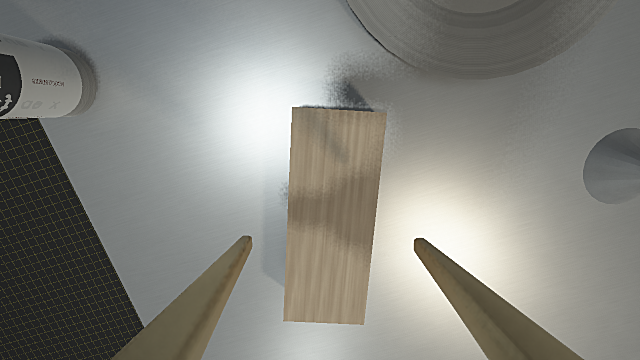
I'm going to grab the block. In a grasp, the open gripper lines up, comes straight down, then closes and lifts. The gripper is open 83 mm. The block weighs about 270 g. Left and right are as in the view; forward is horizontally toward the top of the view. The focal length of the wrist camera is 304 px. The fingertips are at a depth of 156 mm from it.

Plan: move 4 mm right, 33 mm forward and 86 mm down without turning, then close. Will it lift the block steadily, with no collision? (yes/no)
yes

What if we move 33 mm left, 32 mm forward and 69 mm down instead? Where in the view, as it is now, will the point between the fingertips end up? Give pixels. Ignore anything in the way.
(282, 159)

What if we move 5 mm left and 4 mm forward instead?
(323, 235)

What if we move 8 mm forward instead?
(333, 227)

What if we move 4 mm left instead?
(326, 243)

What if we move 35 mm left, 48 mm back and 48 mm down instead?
(278, 277)

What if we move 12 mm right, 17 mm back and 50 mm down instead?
(346, 235)
